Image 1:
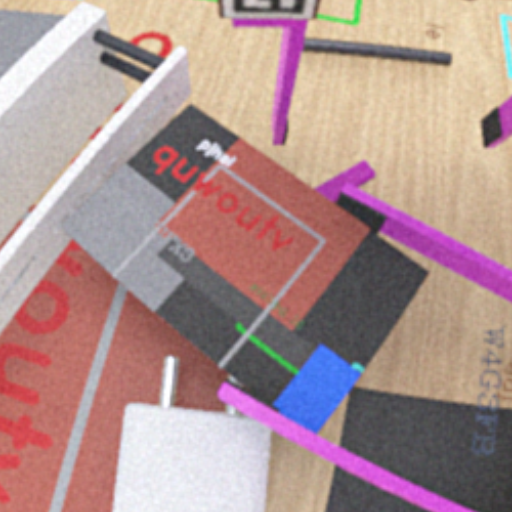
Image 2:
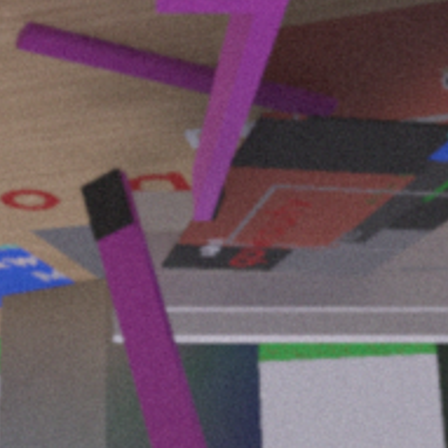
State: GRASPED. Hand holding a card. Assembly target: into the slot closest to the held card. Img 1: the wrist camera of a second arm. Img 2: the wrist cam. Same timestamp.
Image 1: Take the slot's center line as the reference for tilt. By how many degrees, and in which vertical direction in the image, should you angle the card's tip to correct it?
8° down

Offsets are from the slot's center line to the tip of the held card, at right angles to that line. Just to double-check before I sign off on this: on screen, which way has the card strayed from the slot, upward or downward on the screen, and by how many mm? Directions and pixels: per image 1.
Upward, 2 mm

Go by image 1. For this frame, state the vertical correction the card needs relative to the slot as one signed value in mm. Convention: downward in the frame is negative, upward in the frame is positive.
-2 mm
